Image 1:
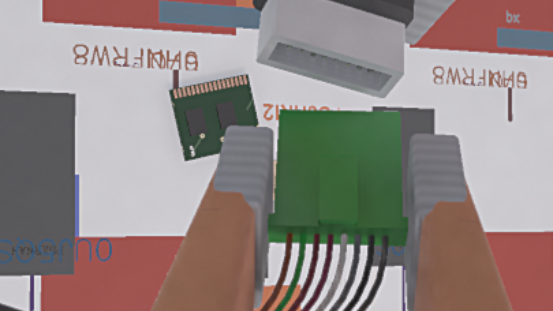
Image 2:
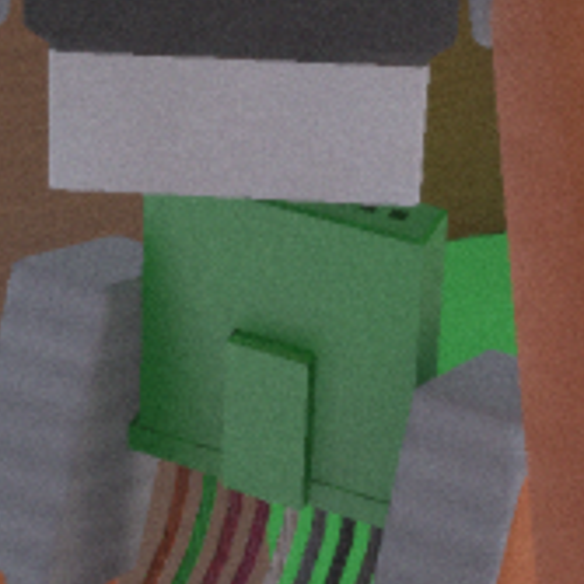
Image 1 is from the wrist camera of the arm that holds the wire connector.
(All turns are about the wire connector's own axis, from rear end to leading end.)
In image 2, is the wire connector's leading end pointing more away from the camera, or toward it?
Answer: toward

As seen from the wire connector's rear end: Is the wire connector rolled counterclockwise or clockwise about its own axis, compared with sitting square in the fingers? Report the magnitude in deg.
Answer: 0 degrees
